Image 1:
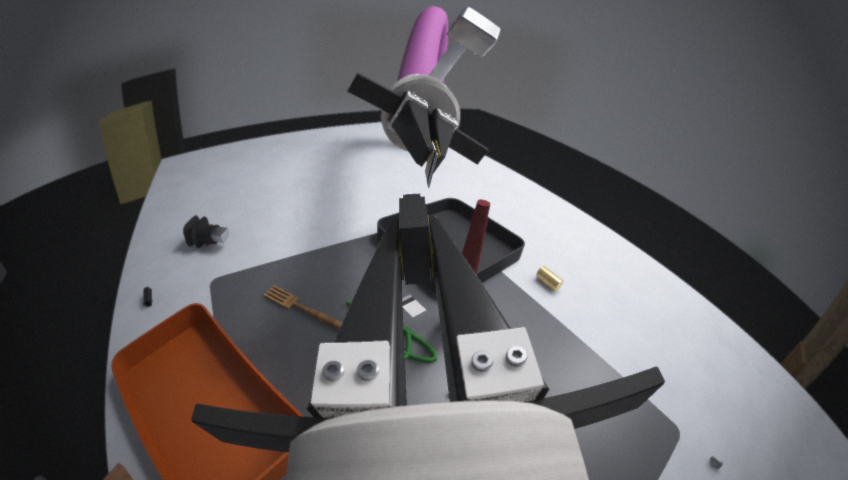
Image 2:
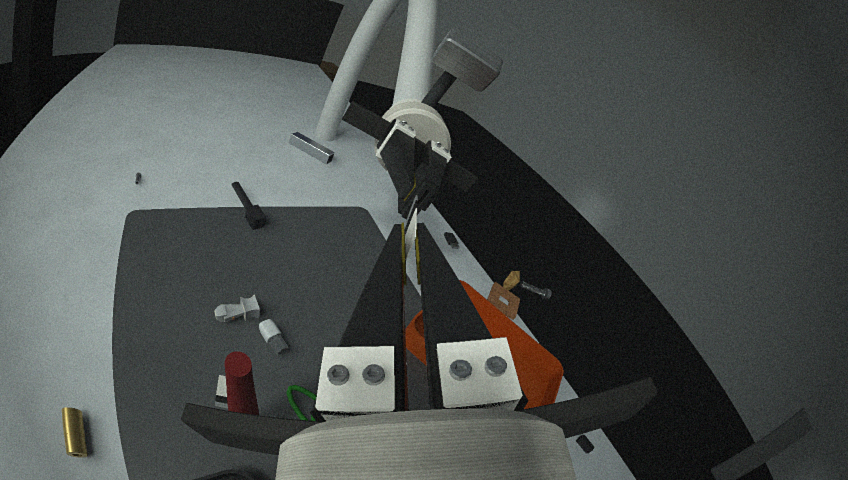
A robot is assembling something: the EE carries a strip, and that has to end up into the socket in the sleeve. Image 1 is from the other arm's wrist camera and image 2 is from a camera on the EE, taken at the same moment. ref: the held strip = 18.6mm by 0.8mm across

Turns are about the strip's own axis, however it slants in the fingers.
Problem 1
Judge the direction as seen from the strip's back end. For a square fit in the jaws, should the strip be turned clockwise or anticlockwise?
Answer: anticlockwise
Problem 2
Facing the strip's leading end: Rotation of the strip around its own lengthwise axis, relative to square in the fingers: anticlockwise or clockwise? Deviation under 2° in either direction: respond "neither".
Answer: anticlockwise
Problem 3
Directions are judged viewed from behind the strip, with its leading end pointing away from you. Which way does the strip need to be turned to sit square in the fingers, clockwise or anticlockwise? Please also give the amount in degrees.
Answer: anticlockwise, 19°
